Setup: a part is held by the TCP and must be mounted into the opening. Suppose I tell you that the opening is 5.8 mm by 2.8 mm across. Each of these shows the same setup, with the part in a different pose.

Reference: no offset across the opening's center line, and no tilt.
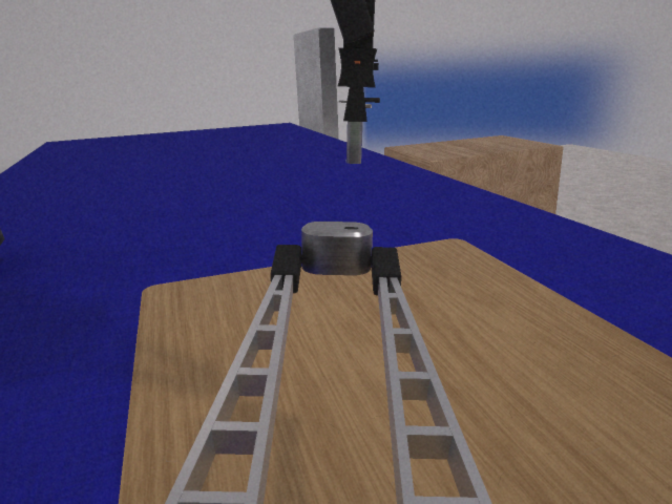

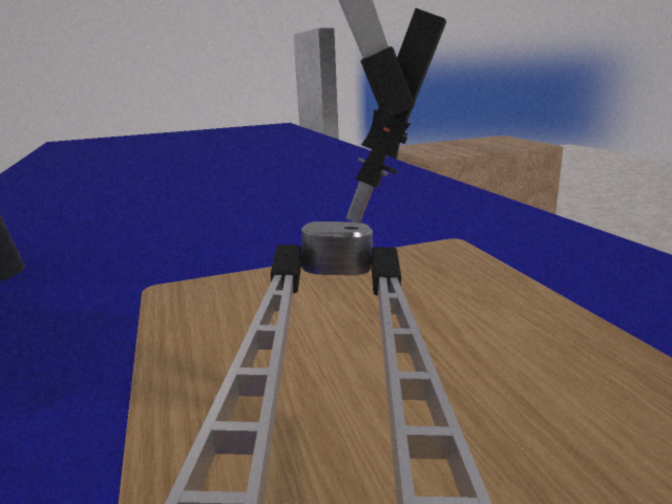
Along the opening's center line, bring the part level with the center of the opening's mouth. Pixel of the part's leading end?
(352, 234)

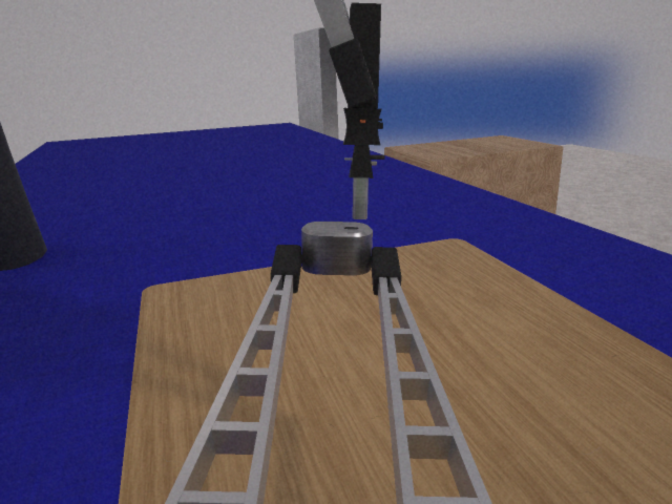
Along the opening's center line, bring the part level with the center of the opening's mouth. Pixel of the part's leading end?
(359, 234)

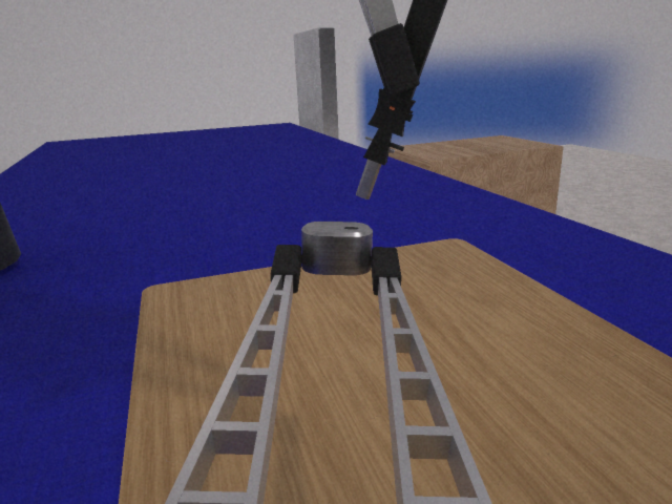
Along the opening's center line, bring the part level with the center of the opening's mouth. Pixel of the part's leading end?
(361, 226)

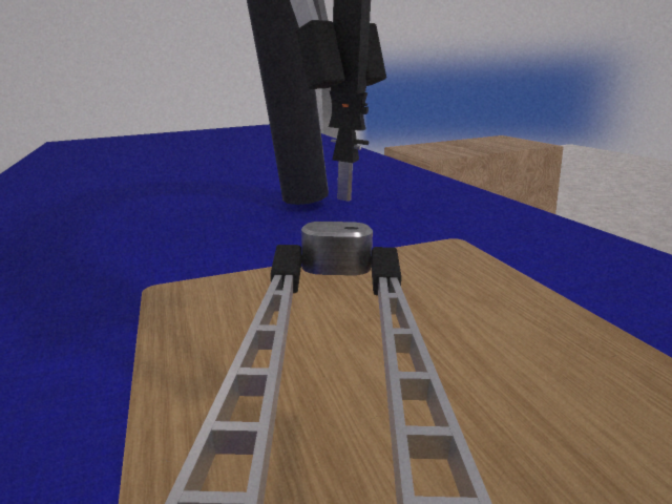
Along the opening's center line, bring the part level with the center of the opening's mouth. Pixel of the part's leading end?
(343, 227)

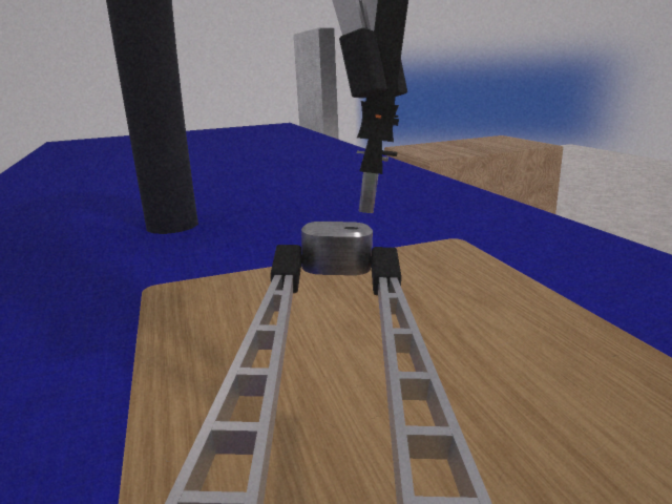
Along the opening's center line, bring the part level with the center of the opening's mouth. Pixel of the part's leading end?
(365, 231)

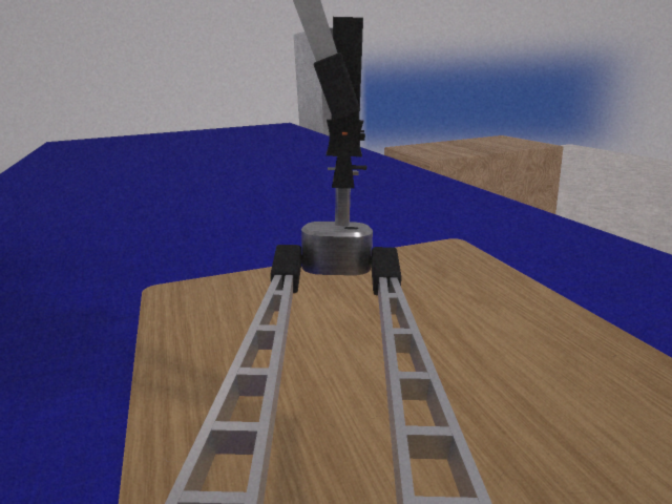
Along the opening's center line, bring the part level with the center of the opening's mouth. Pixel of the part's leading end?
(341, 228)
